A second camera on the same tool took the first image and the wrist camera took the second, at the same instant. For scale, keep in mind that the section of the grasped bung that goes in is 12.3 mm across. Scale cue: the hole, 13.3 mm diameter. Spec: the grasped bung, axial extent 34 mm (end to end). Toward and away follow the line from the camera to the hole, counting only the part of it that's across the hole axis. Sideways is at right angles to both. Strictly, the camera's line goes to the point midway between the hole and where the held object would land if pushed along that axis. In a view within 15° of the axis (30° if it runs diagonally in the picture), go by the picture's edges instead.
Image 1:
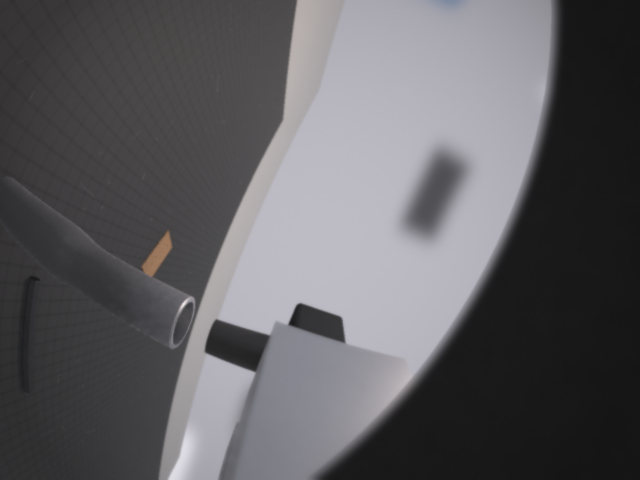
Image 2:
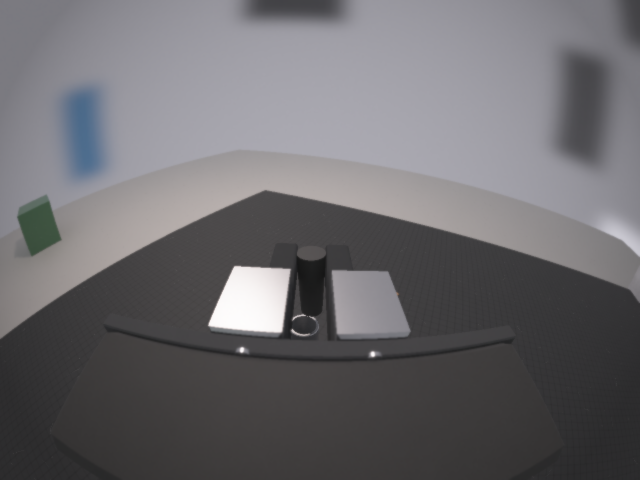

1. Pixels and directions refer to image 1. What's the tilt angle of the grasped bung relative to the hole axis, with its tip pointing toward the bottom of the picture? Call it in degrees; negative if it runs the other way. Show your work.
Tip at (211, 336)
10 mm back along its center line: (242, 347)
If it were straight, that would be at (242, 348)
The difference has a component of 1.4 px toward the top of the picture
At about 3.29 px/mm, that's 1.4 / 3.29 = 0.4 mm
Its back end leans asin(0.4 / 10) = 2° that way, so its tip points toward the bottom of the picture
Answer: 2
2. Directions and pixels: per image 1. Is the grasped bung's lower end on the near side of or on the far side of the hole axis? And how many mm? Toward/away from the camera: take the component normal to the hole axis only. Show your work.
Image 1: tip at (211, 336), hole at (183, 323)
Image 2: tip at (311, 309), hole at (303, 324)
Let g be the gap along the axis, d the offset away from image 1's camera, and s the offset downward in image 1
s ≈ 0.0 mm
In image 1 it looks 8.9 mm out along the axis: 0.96 g + 0.27 d = 8.9
In image 2 it looks 4.1 mm across the axis (right is positive): 0.72 d + 0.69 s = 4.1
Solving: g = 7.7 mm, d = 5.7 mm
Answer: far side, 5.7 mm
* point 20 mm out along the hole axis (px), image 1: (249, 351)
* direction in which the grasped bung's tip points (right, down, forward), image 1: [-0.94, -0.32, -0.12]
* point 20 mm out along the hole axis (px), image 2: (303, 296)
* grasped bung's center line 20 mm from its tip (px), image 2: (311, 278)
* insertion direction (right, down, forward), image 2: [-0.04, 0.88, 0.47]
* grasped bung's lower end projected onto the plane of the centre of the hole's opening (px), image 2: (311, 319)
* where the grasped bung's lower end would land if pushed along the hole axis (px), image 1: (188, 325)
